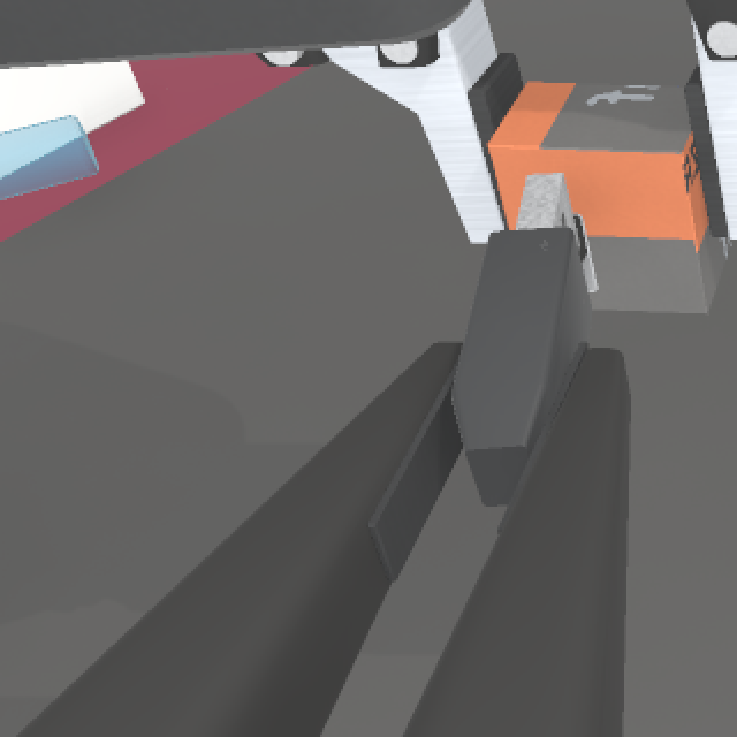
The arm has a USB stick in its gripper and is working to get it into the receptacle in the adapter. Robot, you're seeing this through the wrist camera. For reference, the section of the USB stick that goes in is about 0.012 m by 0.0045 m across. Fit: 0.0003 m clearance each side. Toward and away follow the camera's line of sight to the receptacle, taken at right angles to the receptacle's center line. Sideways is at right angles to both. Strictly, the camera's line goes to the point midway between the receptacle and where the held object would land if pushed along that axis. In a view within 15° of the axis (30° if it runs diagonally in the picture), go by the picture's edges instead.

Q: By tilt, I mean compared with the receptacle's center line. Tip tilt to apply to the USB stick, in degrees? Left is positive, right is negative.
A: -10°

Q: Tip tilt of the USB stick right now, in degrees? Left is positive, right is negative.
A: +10°

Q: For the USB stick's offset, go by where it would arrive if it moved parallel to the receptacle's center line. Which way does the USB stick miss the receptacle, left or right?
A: left

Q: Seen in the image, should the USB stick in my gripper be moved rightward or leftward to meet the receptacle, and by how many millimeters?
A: Rightward, 4 mm

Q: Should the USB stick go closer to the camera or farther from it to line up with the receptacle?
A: Farther

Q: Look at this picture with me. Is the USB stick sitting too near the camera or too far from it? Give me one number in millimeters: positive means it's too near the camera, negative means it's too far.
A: +8 mm

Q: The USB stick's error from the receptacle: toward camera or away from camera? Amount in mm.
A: Toward camera, 8 mm.
